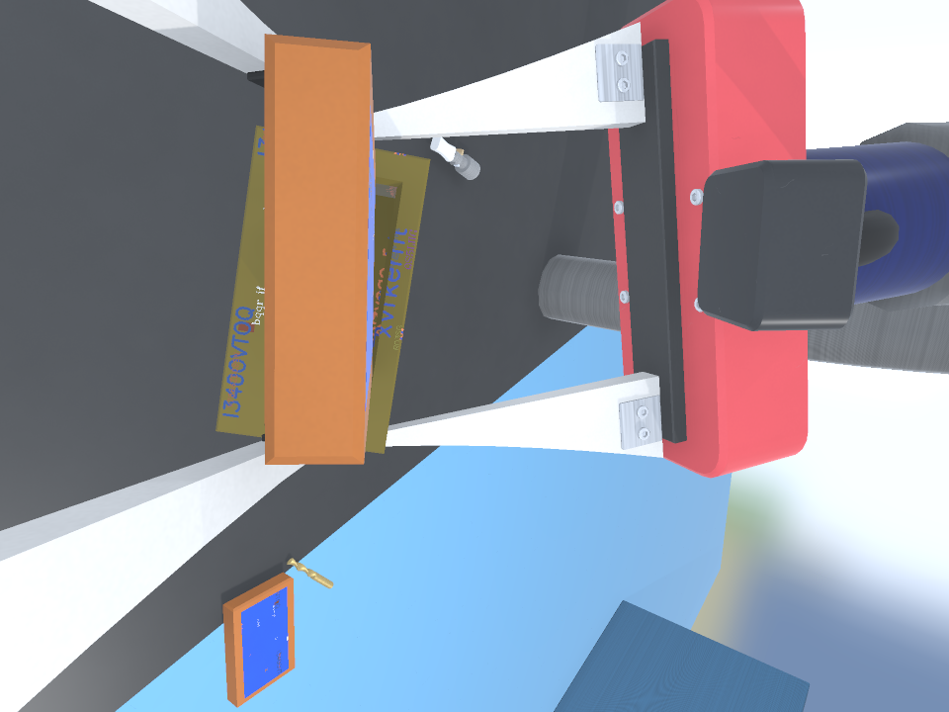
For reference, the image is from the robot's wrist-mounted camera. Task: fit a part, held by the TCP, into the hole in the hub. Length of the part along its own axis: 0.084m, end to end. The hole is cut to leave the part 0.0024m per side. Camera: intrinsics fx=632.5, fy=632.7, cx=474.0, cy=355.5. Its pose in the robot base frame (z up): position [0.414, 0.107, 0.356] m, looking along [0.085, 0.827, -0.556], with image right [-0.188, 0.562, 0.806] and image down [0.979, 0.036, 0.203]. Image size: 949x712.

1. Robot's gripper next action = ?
Tilt the part's tail end 2° left, pivoting on its leading end. Turn it 8° clockwise, as seen from its tail end. Move the part 5.0 mm toward the bottom of the picture. Then push it straight in.
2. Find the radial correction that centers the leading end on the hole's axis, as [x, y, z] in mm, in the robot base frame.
[5.1, 0.0, 0.0]
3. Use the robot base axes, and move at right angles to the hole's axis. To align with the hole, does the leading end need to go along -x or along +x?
+x
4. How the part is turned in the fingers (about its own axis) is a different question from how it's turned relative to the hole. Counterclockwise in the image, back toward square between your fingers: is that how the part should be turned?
Yes
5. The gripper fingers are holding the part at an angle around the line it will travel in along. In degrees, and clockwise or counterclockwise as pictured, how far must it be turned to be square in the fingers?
2 degrees, counterclockwise
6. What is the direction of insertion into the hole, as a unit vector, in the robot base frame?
[0.00, 0.75, -0.66]
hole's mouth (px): (345, 292)
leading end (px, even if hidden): (349, 272)
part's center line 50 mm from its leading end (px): (335, 266)
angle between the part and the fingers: 27°
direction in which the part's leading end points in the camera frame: [-0.15, -0.11, 0.98]
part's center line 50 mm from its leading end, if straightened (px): (323, 265)
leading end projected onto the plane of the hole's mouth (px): (349, 272)
